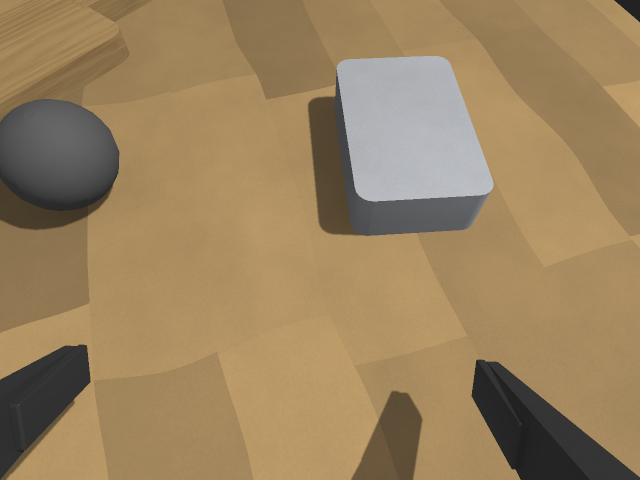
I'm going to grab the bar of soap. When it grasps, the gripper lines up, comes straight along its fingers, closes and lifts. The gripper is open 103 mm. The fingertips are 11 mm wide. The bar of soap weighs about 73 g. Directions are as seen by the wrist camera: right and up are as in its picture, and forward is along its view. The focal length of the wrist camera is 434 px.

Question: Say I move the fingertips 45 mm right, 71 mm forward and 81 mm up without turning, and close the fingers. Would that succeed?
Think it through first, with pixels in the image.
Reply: Open fingertips: (280, 129) and (519, 137)
Their height above the table: 10 mm
Way in: clear.
The fingers overlap it by 24 mm from their tips.
Width at the pads: 53 mm
Once gripped, the pads press on it about 5° from head-on.
Weight: about 73 g
Center of mass: (402, 140)
The pads can hold that.
Answer: Yes.

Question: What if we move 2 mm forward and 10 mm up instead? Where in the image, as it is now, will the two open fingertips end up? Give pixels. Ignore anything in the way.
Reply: (93, 323) and (470, 337)

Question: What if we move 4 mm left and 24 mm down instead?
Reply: (75, 451) and (459, 466)
